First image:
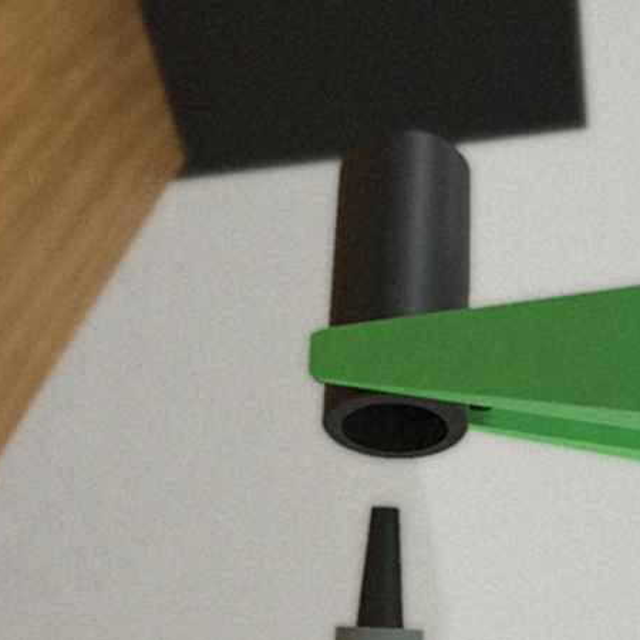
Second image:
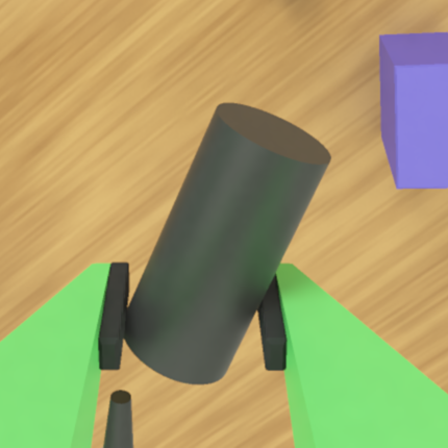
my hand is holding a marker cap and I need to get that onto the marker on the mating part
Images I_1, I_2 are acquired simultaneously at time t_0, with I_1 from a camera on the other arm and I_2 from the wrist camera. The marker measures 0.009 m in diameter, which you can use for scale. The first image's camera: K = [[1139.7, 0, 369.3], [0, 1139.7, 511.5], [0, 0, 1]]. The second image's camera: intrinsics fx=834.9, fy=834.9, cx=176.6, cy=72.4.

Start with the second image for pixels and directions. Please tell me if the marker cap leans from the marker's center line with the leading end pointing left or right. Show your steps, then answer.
Leading end at [174, 345]
30 mm back along its center line: [272, 135]
If it were straight, that would be at [189, 119]
The difference has a component of 84.2 px right
At about 8.75 px/mm, that's 84.2 / 8.75 = 9.6 mm
Its back end leans asin(9.6 / 30) = 19° that way, so its leading end points left
Answer: left

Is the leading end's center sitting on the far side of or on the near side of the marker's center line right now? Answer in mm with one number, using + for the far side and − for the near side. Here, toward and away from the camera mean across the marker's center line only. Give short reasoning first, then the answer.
The second image: leading end at [174, 345], marker at [120, 396]
The first image: leading end at [394, 428], marker at [385, 506]
Let g be the gap along the axis, d the offset away from the second image's camera, and s the offset to the right in the second image
s ≈ 6.3 mm
In the second image it looks 6.1 mm out along the axis: 0.78 g + 0.63 d - 0.02 s = 6.1
In the first image it looks 0.5 mm across the axis (right is positive): -1.0 d + 0.06 s = 0.5
Solving: g = 8.1 mm, d = -0.1 mm
Answer: -0.1

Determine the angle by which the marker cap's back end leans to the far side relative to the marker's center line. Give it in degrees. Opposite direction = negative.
+1

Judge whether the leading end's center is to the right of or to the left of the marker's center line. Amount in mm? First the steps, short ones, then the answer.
Leading end at [174, 345], marker at [120, 396]
Gap along the axis ≈ 8.1 mm
Pushed straight on, it lands at [170, 400]
Its miss has a component of 49.5 px right
Scale that way ≈ 7.87 px/mm
Offset = 49.5 / 7.87 = 6.3 mm
Answer: right, 6.3 mm
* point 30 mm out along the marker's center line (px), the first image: [400, 185]
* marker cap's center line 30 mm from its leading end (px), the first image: [404, 180]
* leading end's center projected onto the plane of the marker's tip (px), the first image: [390, 512]

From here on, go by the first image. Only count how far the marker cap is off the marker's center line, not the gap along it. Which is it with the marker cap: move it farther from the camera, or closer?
Move it closer to the camera, 6.3 mm.

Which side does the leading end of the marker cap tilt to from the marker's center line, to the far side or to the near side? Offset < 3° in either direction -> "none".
near side

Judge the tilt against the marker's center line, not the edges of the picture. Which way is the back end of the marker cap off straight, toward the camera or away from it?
Away from the camera, by 19°.

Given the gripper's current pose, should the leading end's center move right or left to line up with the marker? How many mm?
left, 0.5 mm

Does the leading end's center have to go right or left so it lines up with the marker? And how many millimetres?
left, 0.5 mm
